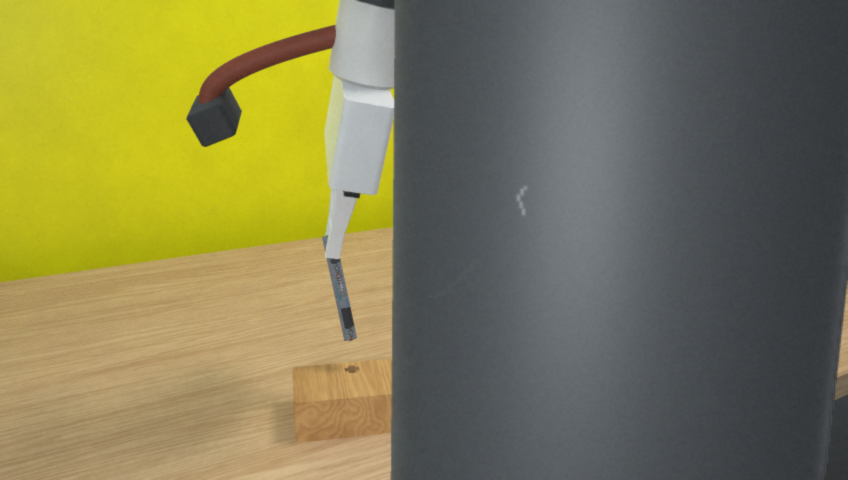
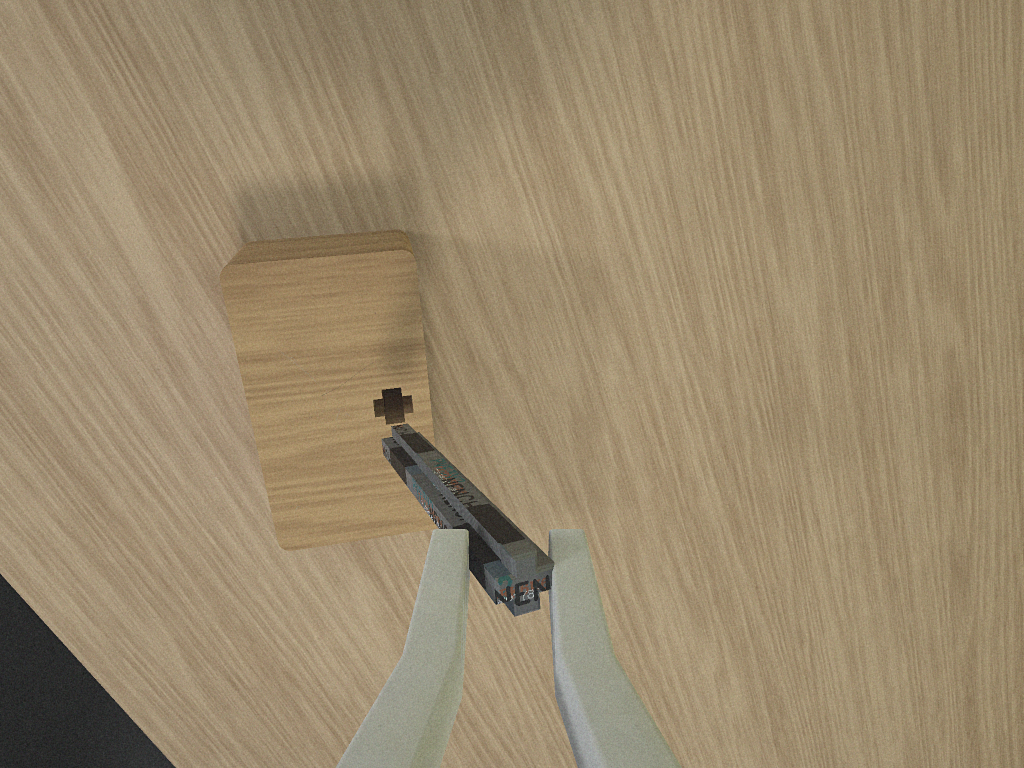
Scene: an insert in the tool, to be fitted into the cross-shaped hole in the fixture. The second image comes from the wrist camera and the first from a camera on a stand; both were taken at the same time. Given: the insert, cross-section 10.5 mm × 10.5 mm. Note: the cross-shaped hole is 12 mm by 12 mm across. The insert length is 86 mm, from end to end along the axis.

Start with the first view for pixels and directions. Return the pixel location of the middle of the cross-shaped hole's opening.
[352, 369]

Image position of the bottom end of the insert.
[350, 339]

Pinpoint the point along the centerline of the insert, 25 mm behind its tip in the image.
[344, 309]

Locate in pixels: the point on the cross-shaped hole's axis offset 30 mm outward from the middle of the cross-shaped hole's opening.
[351, 336]

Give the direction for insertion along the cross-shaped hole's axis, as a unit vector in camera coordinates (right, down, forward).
[-0.02, 0.95, 0.32]

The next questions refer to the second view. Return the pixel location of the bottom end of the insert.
[400, 442]

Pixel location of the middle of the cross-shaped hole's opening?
[393, 406]

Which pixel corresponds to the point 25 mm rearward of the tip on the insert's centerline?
[425, 469]

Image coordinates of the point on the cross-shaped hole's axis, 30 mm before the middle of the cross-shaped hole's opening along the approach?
[397, 451]

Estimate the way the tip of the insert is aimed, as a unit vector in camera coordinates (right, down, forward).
[-0.38, -0.18, 0.91]

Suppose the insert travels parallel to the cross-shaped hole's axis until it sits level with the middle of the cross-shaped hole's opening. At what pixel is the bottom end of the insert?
[396, 403]

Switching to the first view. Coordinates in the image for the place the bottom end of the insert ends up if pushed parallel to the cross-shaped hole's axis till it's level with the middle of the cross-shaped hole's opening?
[351, 368]

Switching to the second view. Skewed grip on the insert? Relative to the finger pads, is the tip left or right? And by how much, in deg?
22° left

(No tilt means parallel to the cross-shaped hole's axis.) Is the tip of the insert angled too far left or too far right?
Too far left

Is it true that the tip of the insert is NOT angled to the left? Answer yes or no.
no

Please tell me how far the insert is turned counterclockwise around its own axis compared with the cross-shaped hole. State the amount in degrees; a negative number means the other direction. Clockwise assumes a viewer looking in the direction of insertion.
-2

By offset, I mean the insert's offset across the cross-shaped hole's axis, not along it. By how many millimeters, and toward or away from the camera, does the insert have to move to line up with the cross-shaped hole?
0.8 mm away from the camera.

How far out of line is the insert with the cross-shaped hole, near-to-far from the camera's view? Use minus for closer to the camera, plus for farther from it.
-0.8 mm

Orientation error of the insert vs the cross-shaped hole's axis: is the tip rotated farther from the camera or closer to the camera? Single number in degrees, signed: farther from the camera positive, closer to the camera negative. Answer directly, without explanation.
10

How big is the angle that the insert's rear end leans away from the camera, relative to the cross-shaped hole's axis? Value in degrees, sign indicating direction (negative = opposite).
-10
